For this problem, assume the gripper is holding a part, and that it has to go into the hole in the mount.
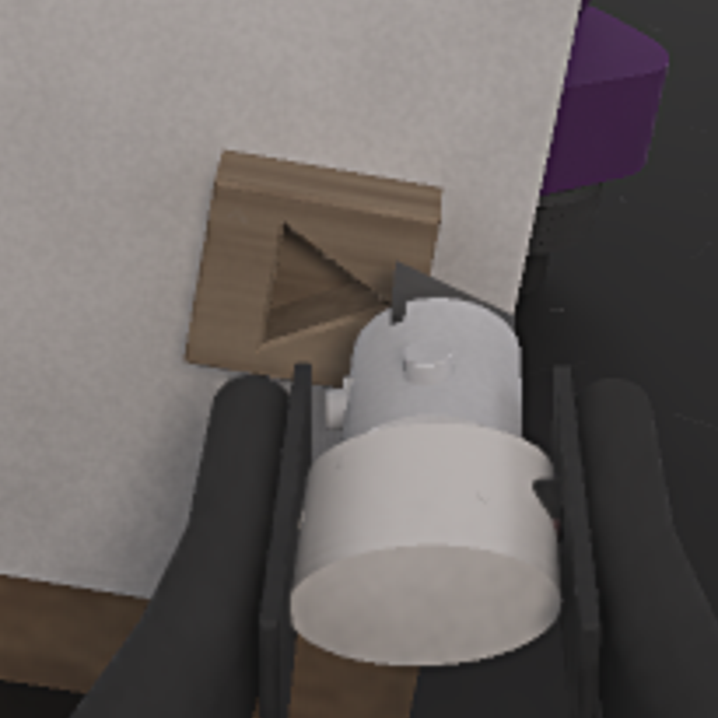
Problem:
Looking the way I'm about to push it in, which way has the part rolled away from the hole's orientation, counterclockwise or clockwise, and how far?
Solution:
Counterclockwise, 14°.
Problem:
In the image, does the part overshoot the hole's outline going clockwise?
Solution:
No.
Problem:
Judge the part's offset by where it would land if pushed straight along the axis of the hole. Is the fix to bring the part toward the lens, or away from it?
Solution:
Away from the lens, 3 mm.
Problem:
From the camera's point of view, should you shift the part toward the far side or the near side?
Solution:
The far side
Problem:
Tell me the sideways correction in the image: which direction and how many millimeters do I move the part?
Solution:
Left, 11 mm
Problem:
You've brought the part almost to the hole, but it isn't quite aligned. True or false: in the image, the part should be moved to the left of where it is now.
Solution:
True
